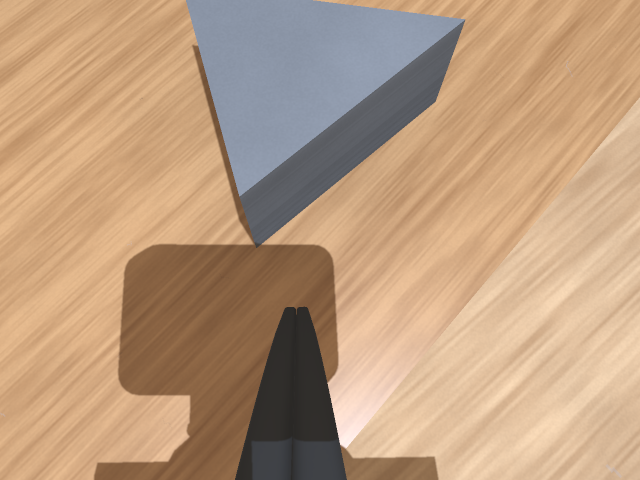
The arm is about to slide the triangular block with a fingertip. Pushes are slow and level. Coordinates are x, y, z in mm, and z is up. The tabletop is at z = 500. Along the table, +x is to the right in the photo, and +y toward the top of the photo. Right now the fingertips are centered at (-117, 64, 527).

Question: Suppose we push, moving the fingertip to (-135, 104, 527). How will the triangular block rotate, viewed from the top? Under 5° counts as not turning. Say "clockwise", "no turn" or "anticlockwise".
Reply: clockwise

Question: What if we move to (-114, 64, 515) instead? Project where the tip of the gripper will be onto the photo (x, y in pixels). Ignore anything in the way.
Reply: (308, 334)

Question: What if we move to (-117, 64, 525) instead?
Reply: (297, 328)
